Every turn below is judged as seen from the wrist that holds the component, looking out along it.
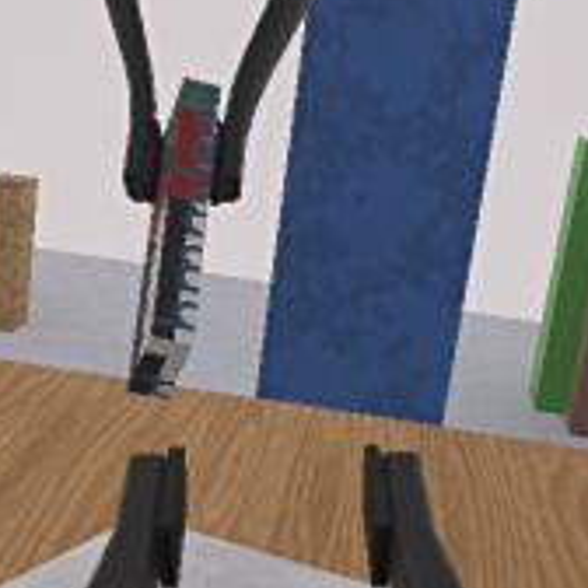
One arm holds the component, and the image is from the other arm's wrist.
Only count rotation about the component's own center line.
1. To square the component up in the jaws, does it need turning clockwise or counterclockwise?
Clockwise
